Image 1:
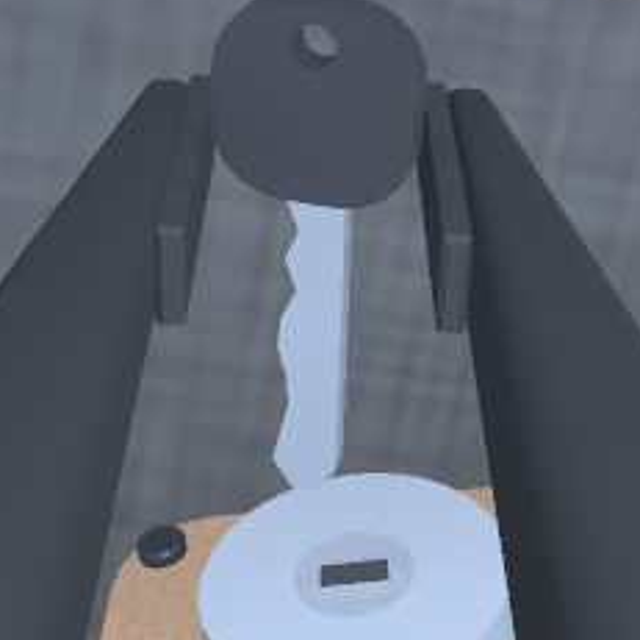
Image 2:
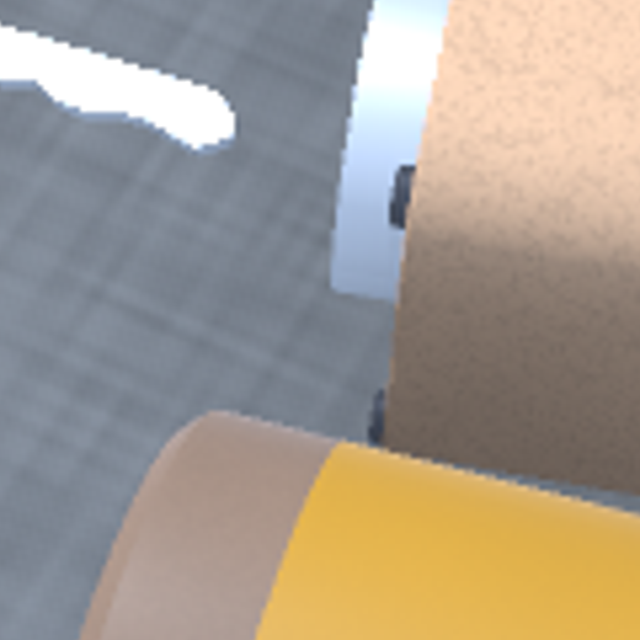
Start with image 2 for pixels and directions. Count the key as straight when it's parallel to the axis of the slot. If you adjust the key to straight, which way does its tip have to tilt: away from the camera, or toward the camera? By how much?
Away from the camera, 5 degrees
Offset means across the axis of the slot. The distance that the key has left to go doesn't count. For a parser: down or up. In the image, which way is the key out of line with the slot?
down
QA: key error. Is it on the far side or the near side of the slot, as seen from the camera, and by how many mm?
Near side, 2.8 mm
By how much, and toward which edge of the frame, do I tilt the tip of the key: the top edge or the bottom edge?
8° toward the top edge
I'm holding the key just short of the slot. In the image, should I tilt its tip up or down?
Up
